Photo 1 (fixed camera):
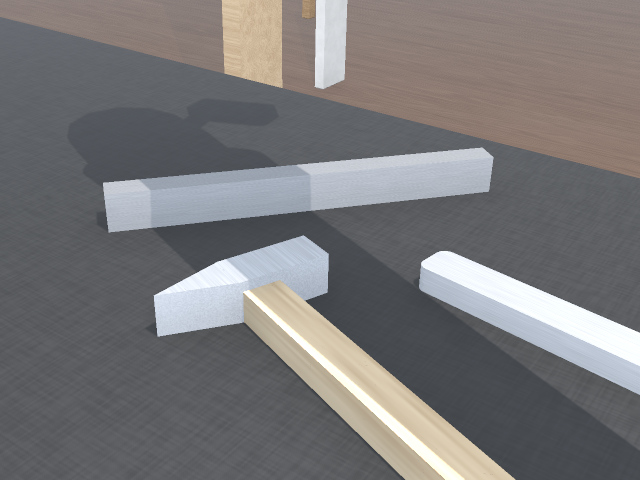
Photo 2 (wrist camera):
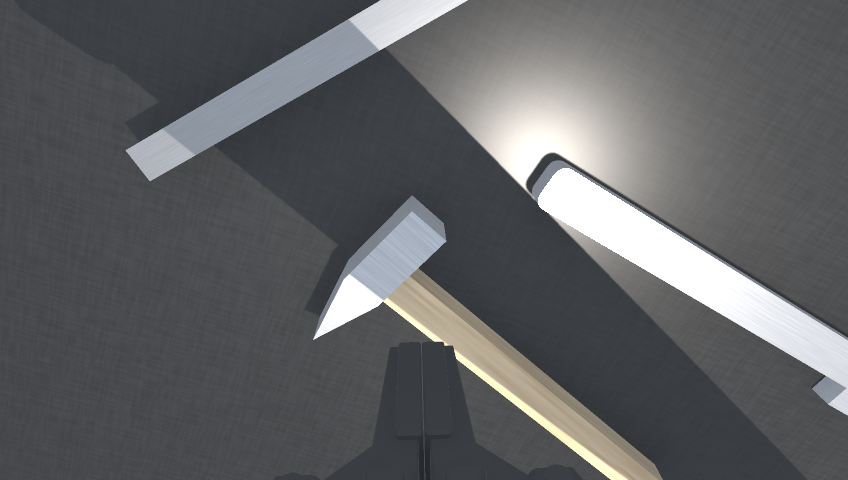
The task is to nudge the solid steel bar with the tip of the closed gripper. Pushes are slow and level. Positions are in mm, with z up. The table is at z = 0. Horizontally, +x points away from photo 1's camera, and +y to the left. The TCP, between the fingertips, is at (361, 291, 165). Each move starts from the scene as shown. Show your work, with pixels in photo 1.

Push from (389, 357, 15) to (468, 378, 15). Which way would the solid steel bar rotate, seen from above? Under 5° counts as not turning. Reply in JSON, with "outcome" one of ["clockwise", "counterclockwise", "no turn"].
Center of mass: (306, 187)
Path: (200, 215) to (183, 161)
Looking along the push, its line passes 72 mm left of the center of mass.
Pushing on the left turns it clockwise.
Answer: {"outcome": "clockwise"}

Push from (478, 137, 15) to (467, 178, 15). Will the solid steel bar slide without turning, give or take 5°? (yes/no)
Center of mass: (306, 187)
Path: (538, 161) to (481, 167)
The line of the push goes through the center of mass.
That leaves almost no lever to turn it.
Answer: yes
